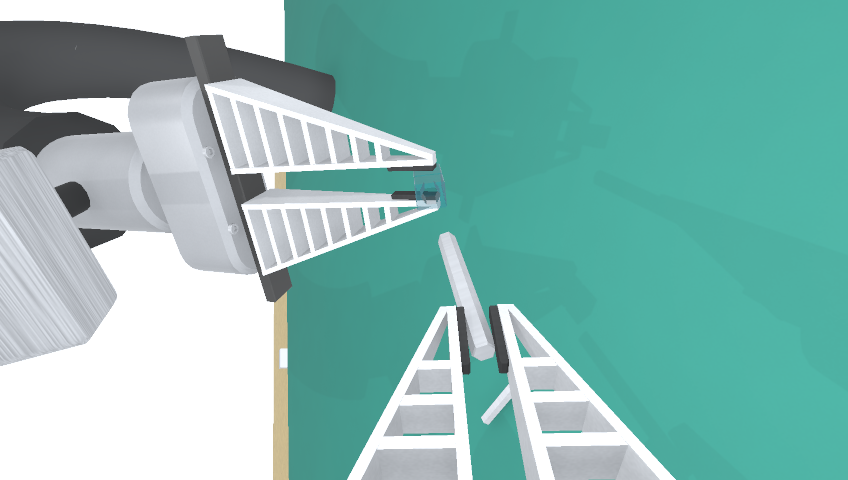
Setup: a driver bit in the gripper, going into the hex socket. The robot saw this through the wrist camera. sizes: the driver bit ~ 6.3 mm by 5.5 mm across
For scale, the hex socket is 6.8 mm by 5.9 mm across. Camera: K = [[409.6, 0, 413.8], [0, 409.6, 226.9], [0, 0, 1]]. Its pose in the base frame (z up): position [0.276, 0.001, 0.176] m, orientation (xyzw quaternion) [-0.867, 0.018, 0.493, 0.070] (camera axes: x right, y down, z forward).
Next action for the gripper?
Tilt the driver bit's rear end 4° to the left and 7° toward the viewer, pivoting on its leading end. Twist it 14° clockwise, as seen from its rear end. Shift the driver bit 2.4 mm to the left and 16.6 mm toward the viewer. Then slide it straight in.
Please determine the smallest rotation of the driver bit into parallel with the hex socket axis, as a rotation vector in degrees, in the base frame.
[-5, -4, 3]
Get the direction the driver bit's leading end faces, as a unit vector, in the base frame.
[-0.74, 0.60, -0.29]
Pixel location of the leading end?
(446, 238)
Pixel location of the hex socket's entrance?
(430, 196)
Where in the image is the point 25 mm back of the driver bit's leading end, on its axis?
(460, 282)
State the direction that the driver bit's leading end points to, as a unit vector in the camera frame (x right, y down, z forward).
[-0.11, -0.49, 0.86]
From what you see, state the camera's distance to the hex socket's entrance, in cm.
13.9 cm
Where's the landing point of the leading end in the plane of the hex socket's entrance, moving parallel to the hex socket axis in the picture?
(446, 238)
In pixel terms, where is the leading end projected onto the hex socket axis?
(430, 196)
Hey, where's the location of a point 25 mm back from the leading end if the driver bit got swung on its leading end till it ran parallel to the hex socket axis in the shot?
(454, 275)
